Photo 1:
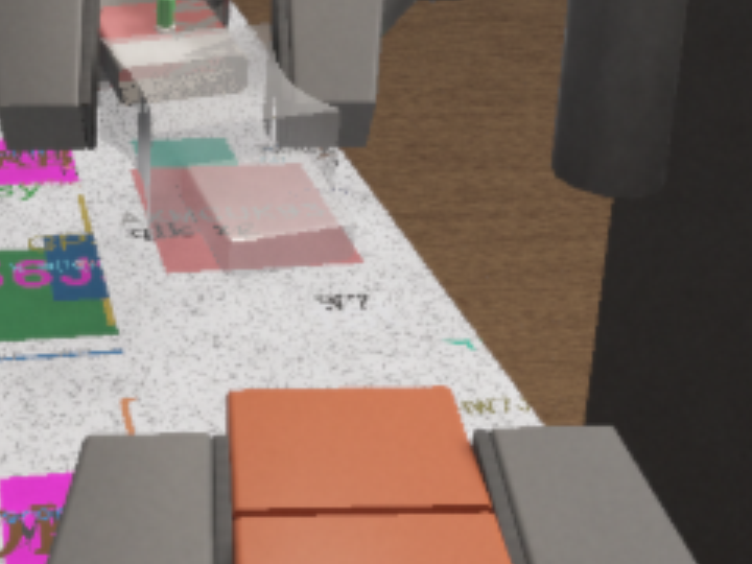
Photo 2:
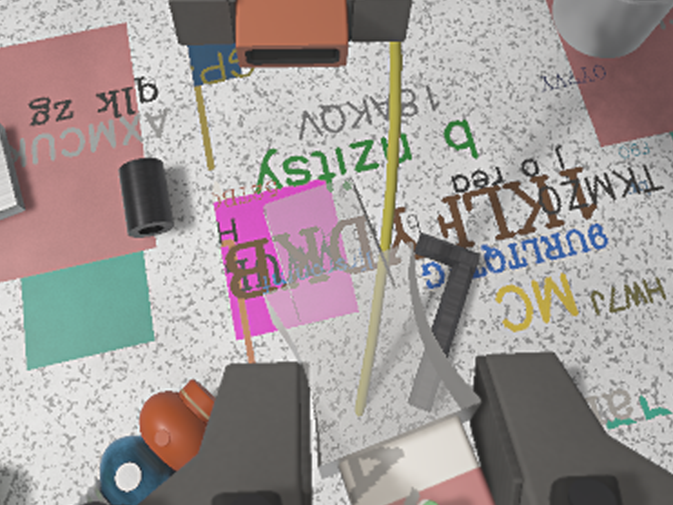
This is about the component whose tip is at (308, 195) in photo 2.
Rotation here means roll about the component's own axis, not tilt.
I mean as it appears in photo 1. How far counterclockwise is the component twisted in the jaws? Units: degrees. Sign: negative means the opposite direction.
-3

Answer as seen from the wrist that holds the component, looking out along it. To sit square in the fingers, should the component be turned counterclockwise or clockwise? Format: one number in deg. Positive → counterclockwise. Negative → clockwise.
-3
